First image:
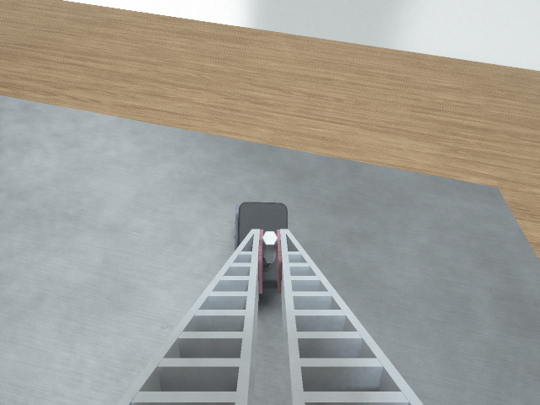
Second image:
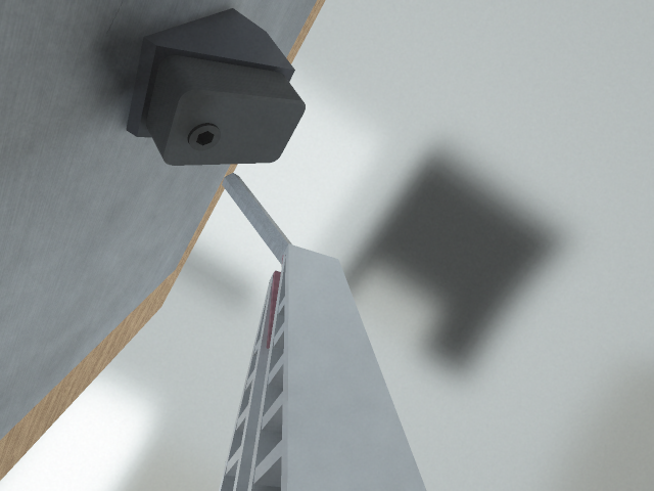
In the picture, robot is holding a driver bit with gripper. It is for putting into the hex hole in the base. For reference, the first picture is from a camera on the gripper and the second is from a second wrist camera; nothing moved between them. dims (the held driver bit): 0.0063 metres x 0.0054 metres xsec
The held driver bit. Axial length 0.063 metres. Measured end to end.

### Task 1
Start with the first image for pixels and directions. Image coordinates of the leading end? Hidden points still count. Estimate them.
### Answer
x=269, y=258
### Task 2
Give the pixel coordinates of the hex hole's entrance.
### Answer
x=265, y=262
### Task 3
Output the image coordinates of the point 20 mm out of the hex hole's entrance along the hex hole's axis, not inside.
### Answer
x=268, y=259
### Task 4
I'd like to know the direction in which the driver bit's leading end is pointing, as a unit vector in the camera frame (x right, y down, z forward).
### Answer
[0.00, 0.29, 0.96]
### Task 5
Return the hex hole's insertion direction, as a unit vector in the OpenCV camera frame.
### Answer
[-0.11, 0.24, 0.96]
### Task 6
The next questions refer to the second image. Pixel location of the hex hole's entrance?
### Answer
x=205, y=138
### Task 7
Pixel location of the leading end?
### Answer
x=229, y=179
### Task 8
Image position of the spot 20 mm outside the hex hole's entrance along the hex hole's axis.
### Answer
x=230, y=182
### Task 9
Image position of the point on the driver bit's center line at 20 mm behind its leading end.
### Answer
x=262, y=221
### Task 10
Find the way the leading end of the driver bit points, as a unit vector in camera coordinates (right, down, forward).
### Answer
[-0.59, -0.71, 0.39]
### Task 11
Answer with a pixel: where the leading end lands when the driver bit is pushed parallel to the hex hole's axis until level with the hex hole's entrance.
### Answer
x=207, y=140
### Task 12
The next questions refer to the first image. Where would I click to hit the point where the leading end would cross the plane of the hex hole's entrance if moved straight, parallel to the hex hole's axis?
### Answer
x=266, y=260
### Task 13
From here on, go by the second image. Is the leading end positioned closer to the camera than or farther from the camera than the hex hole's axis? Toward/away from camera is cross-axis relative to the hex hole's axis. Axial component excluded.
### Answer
farther
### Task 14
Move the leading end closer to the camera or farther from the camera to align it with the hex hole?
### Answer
closer
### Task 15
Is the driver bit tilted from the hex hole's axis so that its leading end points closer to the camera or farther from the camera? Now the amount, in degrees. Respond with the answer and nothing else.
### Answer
3 degrees farther
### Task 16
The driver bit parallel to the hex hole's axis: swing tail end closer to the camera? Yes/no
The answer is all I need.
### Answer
no
